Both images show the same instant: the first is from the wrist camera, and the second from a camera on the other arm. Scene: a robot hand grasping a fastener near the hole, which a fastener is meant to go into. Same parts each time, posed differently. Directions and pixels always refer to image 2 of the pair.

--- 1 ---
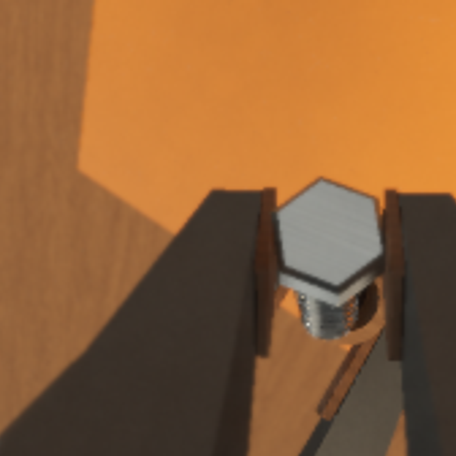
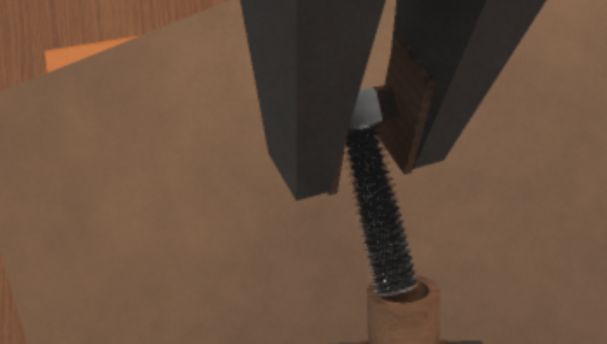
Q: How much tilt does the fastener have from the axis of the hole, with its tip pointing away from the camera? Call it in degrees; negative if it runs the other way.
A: -16
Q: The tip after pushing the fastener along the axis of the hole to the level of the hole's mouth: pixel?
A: (397, 298)

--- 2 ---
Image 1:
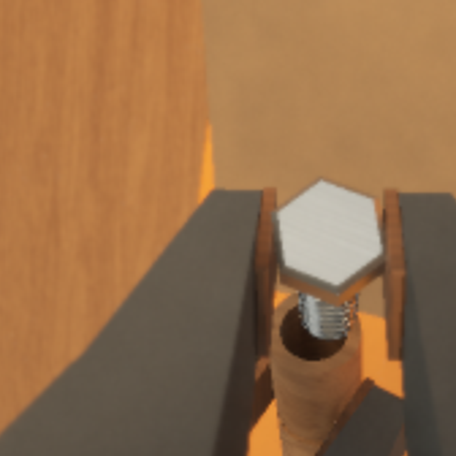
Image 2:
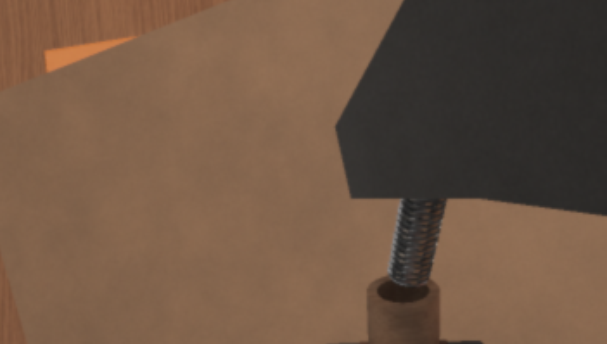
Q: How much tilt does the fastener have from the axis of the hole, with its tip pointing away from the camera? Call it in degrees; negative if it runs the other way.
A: 12
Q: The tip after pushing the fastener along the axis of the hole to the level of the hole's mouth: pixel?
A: (408, 284)

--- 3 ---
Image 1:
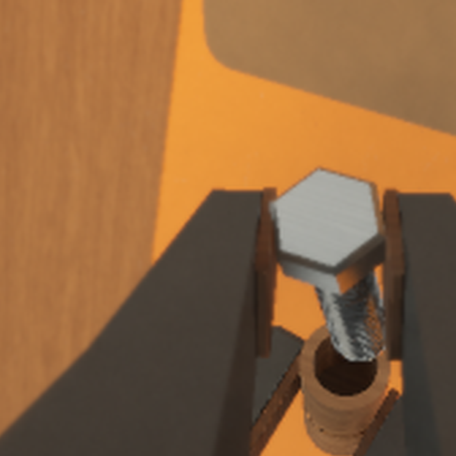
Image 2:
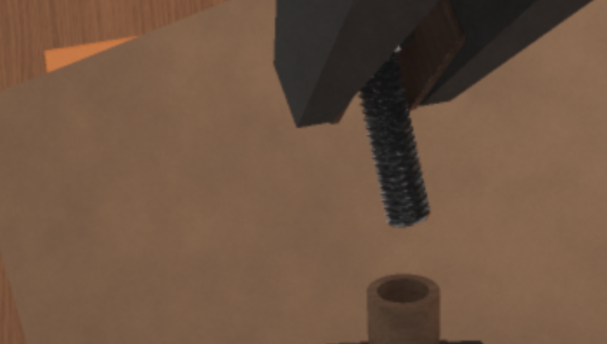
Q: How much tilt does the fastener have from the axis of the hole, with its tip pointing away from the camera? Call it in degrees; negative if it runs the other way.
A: -3
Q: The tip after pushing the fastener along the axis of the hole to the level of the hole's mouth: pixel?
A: (409, 285)

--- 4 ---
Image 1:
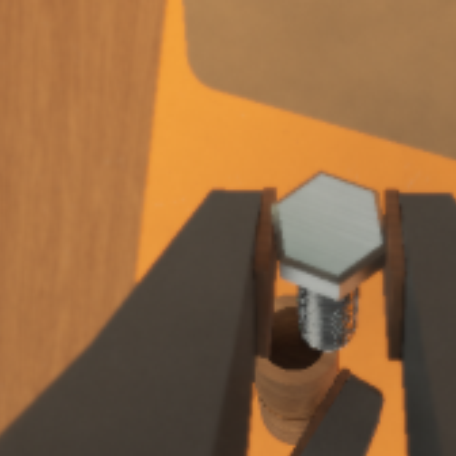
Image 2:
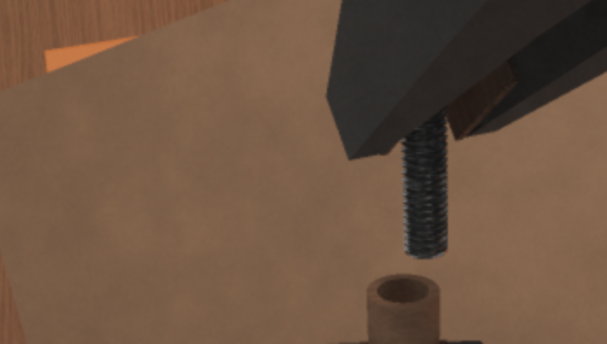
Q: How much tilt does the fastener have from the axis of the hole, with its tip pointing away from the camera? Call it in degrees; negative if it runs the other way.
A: -2
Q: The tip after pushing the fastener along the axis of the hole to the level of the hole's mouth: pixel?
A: (425, 283)

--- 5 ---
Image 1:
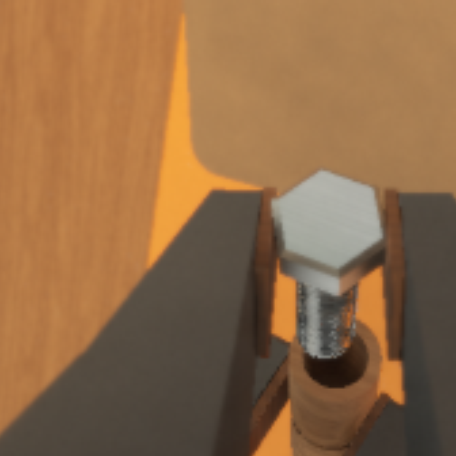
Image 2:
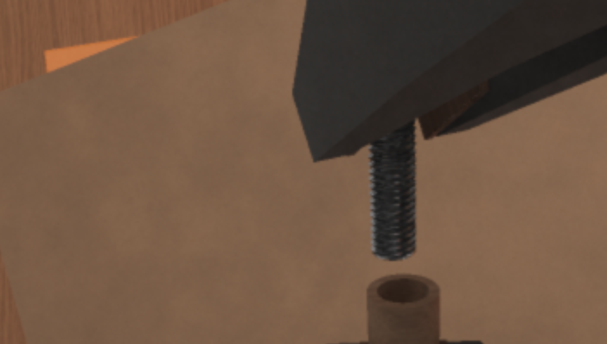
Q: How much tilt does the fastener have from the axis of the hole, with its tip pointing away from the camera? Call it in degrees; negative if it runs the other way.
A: 0
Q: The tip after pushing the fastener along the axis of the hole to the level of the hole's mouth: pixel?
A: (394, 291)
